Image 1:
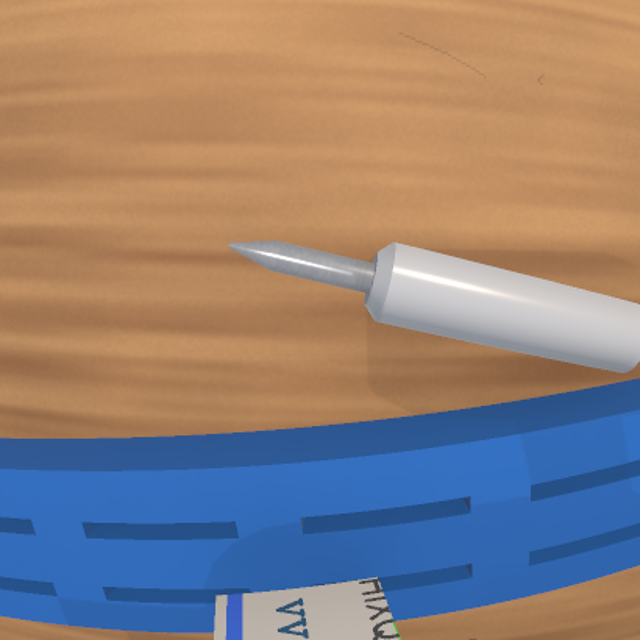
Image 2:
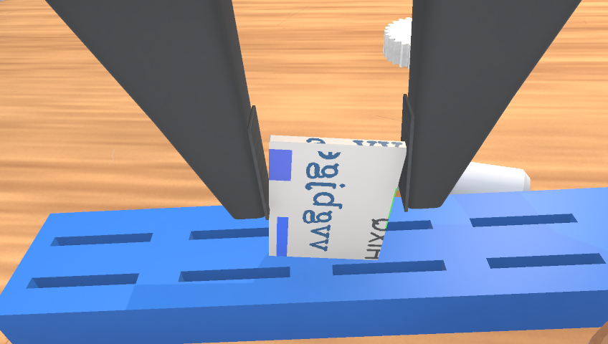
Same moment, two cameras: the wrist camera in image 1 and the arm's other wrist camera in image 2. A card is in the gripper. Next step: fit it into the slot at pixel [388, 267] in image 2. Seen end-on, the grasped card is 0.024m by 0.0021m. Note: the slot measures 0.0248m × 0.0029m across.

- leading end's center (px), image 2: (323, 254)
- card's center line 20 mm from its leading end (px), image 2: (331, 190)
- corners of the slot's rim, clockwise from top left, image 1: (311, 584), (471, 563), (471, 577), (313, 598)
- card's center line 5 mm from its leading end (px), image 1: (301, 614)
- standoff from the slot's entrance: 3 mm
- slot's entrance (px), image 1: (393, 583)
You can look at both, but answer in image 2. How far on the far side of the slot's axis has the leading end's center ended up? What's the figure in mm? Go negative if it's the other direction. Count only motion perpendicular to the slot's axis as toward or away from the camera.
0
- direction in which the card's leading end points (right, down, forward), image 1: [-0.19, -0.10, 0.98]
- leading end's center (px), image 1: (297, 592)
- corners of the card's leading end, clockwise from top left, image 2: (269, 248), (376, 253), (377, 260), (268, 256)
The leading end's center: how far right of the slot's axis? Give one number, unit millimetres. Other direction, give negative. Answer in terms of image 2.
-14
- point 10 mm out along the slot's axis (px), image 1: (402, 623)
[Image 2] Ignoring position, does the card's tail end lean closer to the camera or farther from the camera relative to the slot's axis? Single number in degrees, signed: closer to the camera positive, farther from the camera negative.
2
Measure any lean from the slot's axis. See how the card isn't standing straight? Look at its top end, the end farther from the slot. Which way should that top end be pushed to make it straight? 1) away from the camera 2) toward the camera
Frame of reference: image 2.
1
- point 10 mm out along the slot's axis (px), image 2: (391, 236)
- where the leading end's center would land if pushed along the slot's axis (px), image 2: (323, 262)
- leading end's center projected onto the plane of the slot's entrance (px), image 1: (298, 582)
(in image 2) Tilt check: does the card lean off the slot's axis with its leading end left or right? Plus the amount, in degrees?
6° left
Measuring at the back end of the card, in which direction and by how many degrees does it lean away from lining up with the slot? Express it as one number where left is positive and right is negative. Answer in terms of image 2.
-6°
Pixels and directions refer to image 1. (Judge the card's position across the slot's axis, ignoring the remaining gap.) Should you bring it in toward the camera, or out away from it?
Out away from it
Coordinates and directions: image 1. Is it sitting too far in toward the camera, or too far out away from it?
Too far in toward the camera
